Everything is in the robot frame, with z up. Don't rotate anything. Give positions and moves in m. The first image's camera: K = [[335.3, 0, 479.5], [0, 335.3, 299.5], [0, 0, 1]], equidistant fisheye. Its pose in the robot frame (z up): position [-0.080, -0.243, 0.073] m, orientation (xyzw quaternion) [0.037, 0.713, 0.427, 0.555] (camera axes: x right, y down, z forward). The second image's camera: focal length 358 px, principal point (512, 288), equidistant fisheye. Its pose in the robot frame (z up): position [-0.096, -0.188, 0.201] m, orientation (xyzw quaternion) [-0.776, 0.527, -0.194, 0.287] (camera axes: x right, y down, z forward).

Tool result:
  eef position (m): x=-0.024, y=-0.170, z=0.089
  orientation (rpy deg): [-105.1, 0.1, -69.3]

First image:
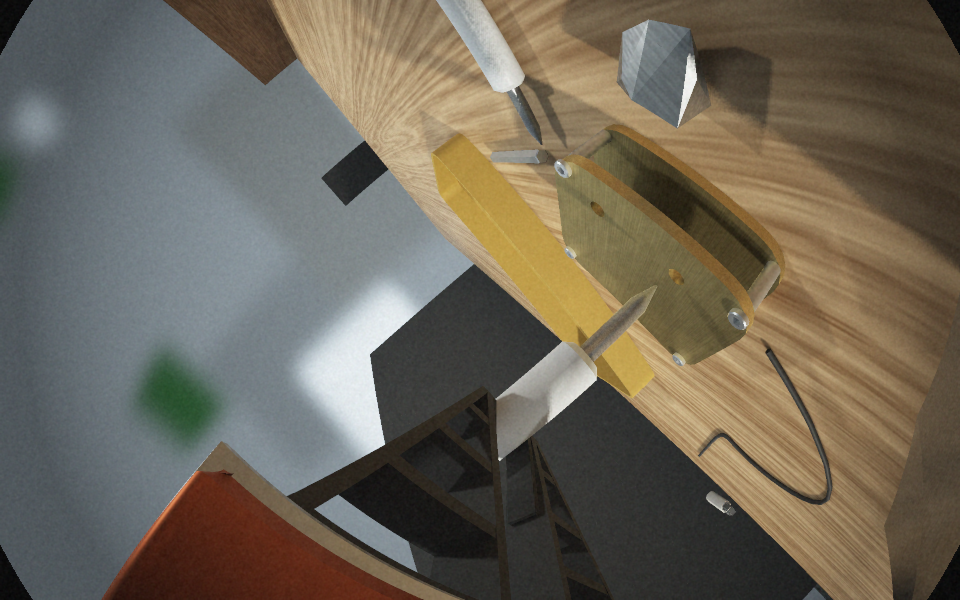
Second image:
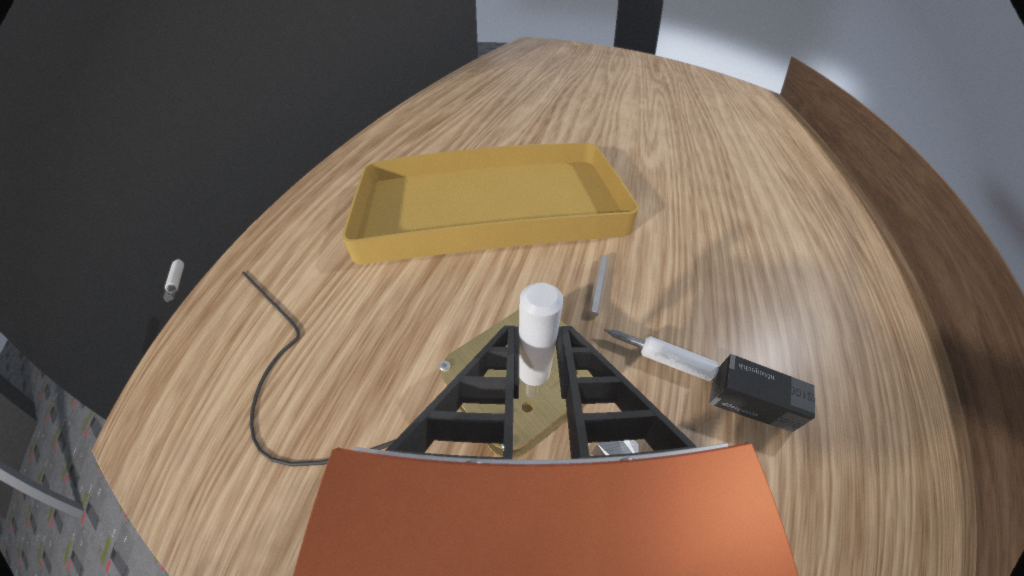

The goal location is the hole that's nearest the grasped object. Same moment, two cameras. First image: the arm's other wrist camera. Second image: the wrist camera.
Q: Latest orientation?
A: [-105.1, 0.1, -69.3]
